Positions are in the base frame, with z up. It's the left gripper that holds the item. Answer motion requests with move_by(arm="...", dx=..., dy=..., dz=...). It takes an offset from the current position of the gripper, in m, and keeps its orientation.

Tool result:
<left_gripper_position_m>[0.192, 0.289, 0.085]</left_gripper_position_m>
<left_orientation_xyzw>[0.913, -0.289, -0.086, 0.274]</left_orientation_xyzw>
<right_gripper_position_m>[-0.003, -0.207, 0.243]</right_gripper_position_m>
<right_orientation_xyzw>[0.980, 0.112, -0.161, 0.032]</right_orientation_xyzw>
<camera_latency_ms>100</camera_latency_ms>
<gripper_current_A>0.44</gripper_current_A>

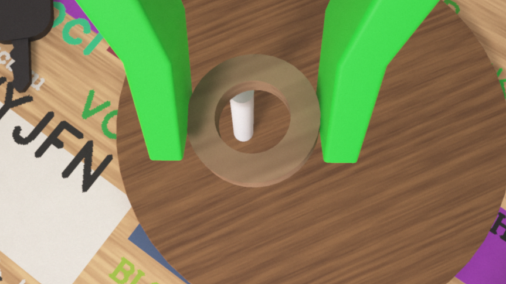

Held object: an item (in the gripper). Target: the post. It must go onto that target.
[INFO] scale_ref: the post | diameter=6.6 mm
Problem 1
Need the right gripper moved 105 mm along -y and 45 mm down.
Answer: move_by(arm="right", dx=0.000, dy=-0.105, dz=-0.045)
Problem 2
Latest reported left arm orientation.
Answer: [0.913, -0.289, -0.086, 0.274]
